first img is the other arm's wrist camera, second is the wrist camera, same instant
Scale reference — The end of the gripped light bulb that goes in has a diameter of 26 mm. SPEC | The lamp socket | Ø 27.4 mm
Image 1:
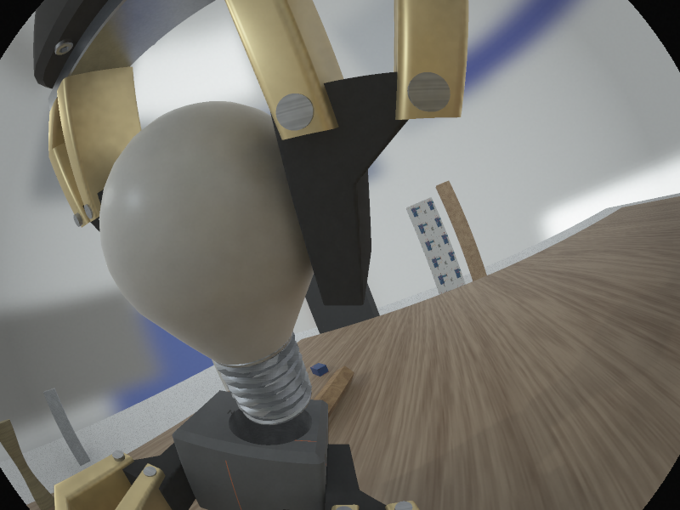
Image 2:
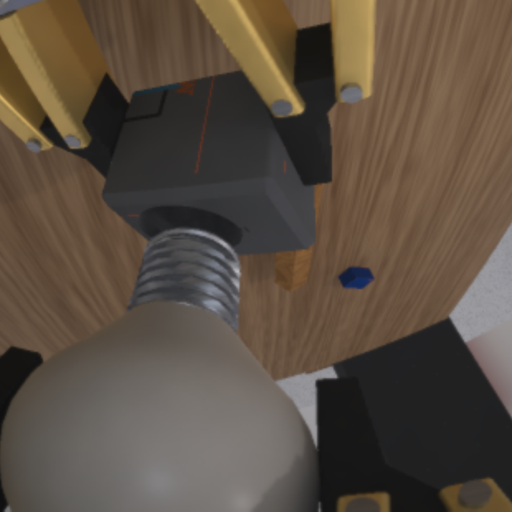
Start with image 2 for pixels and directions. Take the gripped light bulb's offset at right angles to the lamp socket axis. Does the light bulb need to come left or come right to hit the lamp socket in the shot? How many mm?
Left, 1.9 mm
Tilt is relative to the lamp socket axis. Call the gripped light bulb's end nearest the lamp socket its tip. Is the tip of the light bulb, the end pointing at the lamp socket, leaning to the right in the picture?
Yes
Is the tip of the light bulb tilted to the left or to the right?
The tip is tilted to the right.
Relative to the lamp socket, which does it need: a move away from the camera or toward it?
toward
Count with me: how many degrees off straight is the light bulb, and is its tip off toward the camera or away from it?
23 degrees, away from the camera.
